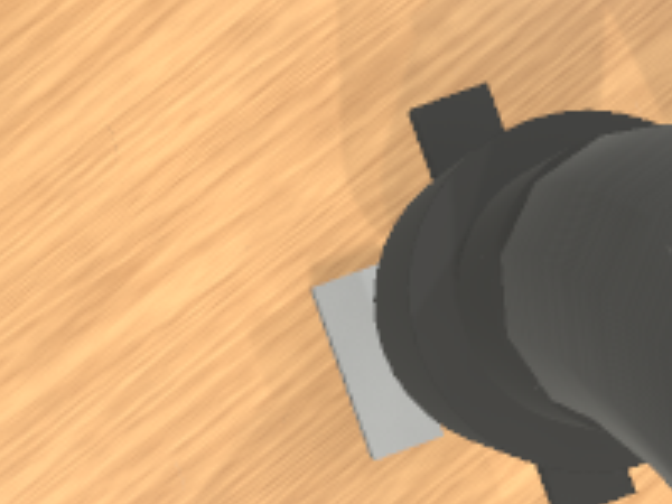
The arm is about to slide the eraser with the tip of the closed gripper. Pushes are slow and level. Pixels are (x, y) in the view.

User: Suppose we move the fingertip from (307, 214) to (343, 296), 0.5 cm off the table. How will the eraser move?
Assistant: It slides along with almost no turn.

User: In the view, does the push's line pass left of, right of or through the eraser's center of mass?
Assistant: Through it

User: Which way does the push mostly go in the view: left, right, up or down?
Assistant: down
